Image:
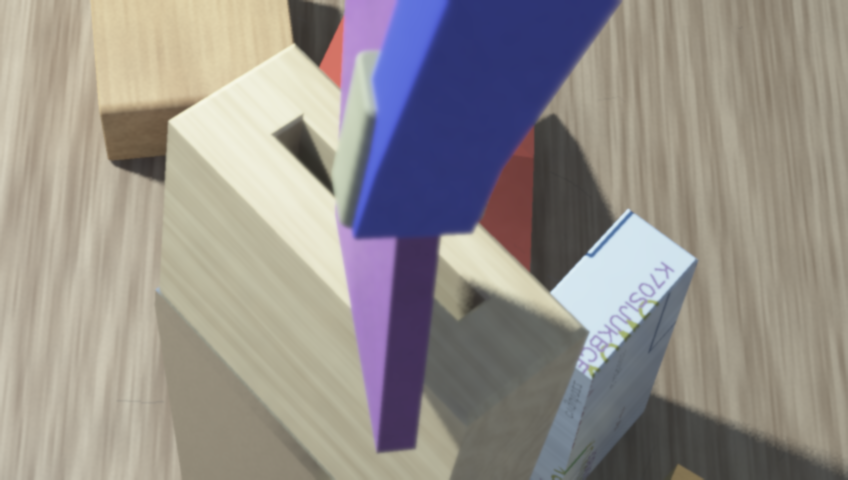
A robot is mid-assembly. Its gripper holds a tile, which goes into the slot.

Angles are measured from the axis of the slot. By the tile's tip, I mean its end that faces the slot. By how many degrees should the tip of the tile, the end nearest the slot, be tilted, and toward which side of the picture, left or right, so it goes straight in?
5° to the left
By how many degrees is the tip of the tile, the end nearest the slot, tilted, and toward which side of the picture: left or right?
5° to the right
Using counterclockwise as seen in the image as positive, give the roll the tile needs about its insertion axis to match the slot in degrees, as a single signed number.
34
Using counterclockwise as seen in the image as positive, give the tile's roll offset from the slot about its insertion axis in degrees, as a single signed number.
-34
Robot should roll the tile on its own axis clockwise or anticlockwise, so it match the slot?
anticlockwise
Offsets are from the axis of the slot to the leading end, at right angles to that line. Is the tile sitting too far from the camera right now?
No
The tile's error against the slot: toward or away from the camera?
Toward
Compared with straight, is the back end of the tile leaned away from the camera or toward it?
Away from the camera
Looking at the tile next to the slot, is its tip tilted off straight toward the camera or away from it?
Its tip is tilted off toward the camera.
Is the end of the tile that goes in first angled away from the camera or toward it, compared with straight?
toward
